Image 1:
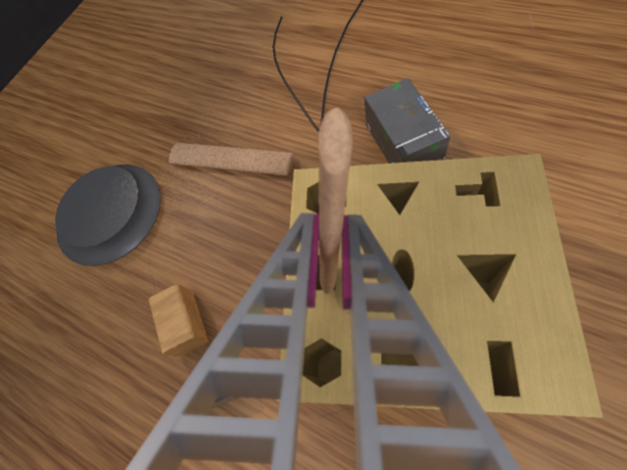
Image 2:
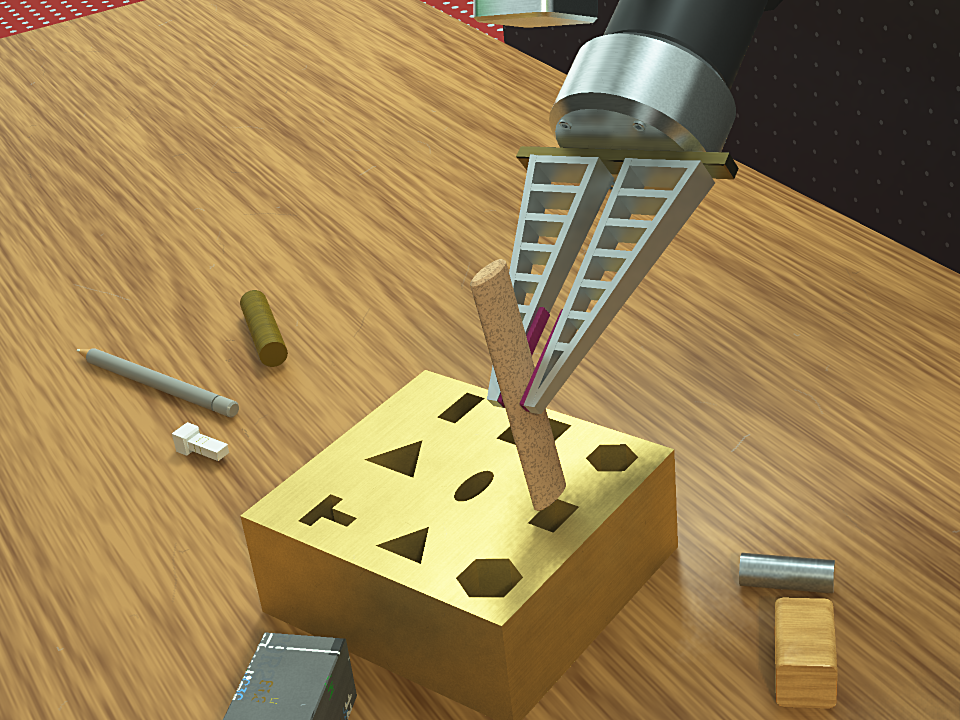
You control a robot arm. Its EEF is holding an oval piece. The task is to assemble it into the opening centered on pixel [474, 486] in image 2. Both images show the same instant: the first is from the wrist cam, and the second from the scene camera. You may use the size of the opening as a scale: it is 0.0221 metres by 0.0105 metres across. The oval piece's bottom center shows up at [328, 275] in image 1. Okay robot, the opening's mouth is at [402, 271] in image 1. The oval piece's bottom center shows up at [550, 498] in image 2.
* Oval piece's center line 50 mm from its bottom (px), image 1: [330, 229]
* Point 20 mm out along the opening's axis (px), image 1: [405, 257]
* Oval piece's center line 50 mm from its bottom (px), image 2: [520, 387]
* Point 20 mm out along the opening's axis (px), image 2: [468, 444]
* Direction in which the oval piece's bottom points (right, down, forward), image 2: [0.25, 0.85, 0.46]
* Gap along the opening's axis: 4.8 mm
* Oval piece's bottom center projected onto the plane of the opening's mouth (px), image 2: [551, 508]
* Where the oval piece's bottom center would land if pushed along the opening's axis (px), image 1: [329, 278]

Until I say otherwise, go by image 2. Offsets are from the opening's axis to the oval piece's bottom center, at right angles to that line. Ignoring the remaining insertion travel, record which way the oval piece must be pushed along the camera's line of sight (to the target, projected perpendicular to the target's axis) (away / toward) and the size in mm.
Away, 19.7 mm

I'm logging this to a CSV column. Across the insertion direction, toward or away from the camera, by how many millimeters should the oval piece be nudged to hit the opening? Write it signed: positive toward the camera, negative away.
-19.7

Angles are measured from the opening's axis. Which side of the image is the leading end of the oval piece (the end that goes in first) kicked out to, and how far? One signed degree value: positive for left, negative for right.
-8°

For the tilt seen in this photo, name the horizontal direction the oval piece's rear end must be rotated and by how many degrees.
Right, 8°

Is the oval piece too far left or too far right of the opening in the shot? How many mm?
Right, 29.0 mm

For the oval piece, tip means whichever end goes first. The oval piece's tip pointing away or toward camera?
toward

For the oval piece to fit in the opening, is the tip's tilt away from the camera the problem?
No
